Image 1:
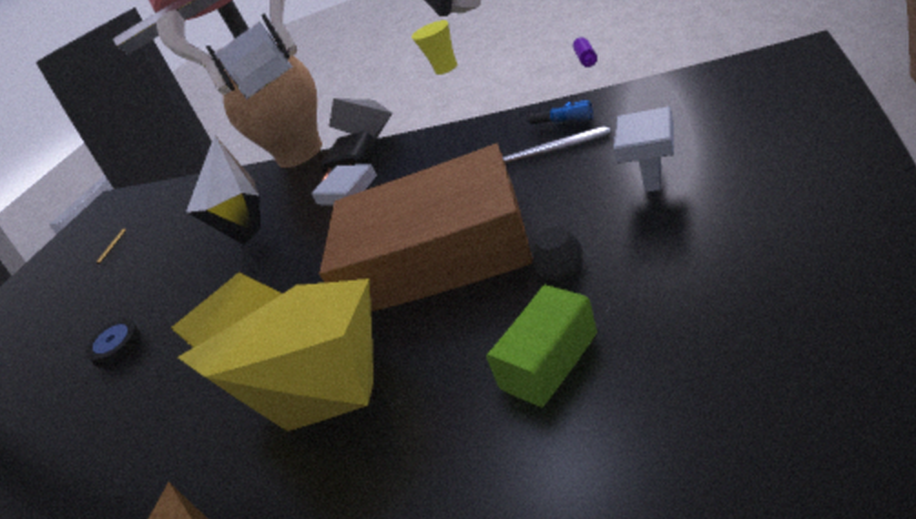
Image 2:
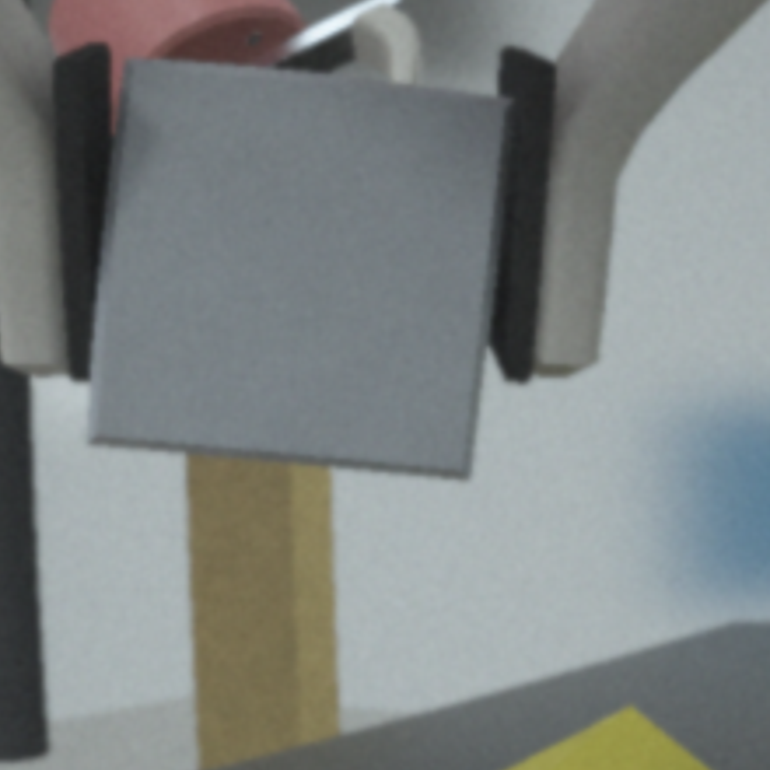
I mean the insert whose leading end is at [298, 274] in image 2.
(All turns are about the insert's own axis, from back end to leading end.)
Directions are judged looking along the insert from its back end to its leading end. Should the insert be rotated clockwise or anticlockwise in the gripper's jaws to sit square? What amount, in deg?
Anticlockwise, 6 degrees
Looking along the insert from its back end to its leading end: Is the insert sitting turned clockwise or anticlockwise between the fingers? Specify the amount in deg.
Clockwise, 6 degrees
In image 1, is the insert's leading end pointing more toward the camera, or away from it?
Toward
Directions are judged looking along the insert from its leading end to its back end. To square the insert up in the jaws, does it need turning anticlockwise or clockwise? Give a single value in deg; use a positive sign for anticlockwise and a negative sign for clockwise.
-6
